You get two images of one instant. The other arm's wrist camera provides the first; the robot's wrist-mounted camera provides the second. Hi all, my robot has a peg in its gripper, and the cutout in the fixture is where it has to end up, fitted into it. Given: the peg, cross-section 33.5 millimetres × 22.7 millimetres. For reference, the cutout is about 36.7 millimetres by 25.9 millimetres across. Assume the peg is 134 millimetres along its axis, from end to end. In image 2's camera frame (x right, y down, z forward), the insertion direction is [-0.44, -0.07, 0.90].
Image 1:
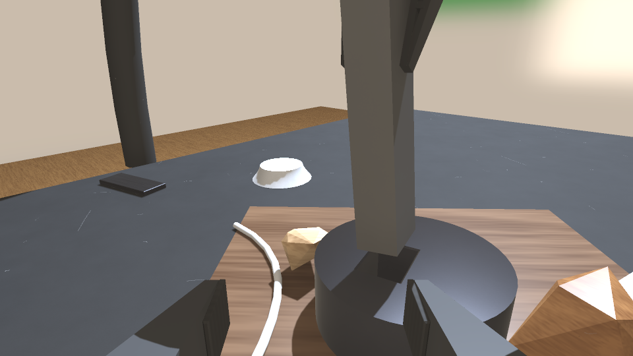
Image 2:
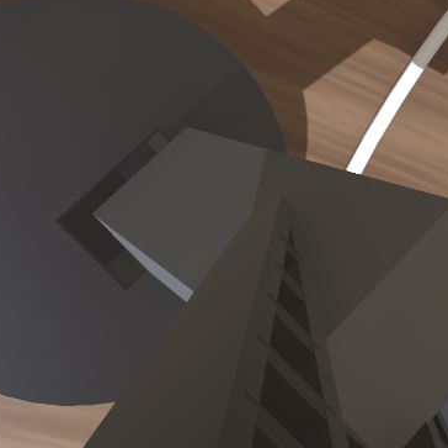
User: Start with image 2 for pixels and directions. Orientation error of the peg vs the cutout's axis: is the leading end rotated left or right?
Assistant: Left
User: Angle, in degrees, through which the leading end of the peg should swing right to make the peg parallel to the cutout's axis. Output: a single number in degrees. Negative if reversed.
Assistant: +3
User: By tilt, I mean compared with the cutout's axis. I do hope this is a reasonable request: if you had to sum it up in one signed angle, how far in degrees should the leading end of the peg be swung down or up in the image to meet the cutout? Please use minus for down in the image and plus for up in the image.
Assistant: -4°
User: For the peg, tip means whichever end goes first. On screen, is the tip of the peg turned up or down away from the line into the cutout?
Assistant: up
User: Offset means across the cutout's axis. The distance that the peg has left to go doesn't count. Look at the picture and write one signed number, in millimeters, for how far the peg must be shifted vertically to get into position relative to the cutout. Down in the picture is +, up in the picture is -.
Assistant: +3 mm
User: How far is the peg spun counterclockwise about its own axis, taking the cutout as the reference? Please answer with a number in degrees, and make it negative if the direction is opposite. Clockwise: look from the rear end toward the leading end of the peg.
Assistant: 0
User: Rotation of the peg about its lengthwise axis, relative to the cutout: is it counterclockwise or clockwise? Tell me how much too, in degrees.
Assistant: 0°
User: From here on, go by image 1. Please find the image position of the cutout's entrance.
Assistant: (388,259)
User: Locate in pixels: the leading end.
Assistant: (387,238)
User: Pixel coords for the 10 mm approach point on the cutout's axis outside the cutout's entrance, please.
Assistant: (389,244)
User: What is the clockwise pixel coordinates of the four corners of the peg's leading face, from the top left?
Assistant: (379,223), (415,229), (397,256), (357,249)
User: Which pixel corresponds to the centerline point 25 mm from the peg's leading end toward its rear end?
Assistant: (385,198)
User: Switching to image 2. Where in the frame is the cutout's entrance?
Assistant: (143,208)
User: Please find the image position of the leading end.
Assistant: (168,200)
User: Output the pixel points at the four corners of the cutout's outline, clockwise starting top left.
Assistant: (60,220), (159,130), (219,196), (126,285)
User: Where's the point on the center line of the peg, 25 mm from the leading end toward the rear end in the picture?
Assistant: (196,215)
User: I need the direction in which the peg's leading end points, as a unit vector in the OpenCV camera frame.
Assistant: [-0.49, -0.14, 0.86]
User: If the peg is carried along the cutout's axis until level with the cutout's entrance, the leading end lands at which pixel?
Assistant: (156,195)
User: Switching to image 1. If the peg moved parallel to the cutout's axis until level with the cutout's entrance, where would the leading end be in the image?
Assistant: (385,263)
